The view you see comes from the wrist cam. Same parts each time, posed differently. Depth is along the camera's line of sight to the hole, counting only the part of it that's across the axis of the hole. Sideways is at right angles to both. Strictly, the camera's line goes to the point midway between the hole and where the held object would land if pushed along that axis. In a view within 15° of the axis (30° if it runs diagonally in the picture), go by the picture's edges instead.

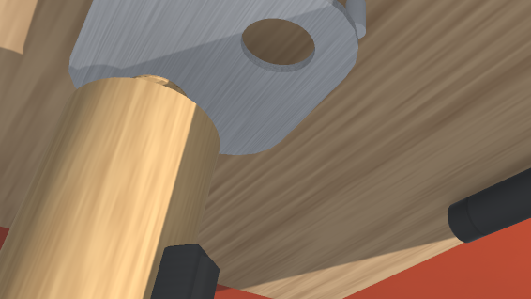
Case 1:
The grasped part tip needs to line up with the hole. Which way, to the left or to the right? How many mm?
Right, 25.0 mm

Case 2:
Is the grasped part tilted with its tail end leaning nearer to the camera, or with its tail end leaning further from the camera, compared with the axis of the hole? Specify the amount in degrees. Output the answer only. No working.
Nearer, 7°

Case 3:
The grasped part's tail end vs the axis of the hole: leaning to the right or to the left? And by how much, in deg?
Left, 2°

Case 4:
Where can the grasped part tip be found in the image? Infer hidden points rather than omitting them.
(156, 98)

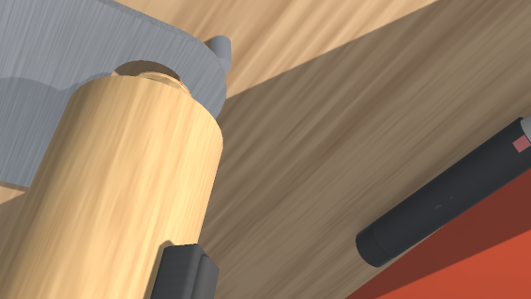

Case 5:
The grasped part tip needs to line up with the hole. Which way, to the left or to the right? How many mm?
Left, 3.0 mm

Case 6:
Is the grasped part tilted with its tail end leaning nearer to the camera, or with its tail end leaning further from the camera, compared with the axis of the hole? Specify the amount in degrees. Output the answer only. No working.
Further, 4°

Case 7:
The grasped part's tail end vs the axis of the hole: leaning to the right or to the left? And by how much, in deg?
Left, 9°

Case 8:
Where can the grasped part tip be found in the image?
(160, 95)

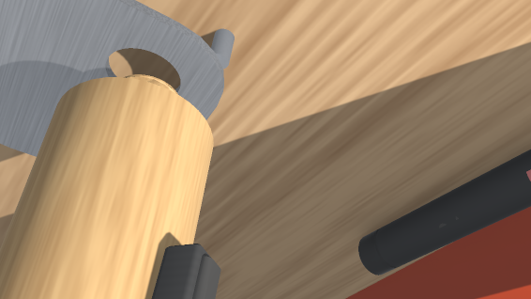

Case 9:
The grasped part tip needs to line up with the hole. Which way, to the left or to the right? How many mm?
Left, 2.5 mm

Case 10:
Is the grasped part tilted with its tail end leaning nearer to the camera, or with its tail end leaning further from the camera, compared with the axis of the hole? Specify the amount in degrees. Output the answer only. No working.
Nearer, 4°

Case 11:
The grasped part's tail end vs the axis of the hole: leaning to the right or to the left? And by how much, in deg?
Right, 1°

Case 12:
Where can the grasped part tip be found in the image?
(147, 98)
